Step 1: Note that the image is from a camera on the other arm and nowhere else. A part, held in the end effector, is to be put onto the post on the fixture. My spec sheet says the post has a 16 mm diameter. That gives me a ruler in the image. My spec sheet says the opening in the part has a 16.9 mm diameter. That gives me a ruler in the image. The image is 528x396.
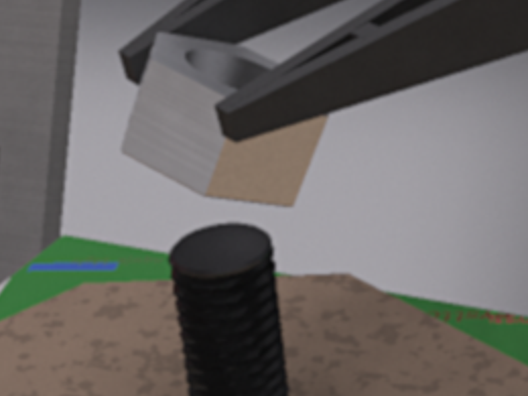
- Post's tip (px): (219, 246)
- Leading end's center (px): (208, 164)
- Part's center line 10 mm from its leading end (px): (232, 98)
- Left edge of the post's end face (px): (171, 253)
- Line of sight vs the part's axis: 73 deg
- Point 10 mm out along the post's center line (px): (211, 184)
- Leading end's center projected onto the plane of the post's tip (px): (218, 245)
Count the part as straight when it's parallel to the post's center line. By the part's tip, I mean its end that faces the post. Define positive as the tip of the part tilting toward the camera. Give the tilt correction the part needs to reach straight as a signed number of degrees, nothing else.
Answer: -6
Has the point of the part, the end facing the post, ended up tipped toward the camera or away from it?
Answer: Toward the camera
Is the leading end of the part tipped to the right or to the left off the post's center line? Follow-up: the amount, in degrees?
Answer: Left, 27 deg
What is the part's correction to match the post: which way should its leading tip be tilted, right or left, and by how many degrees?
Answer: Right, 27 degrees
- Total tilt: 27 deg
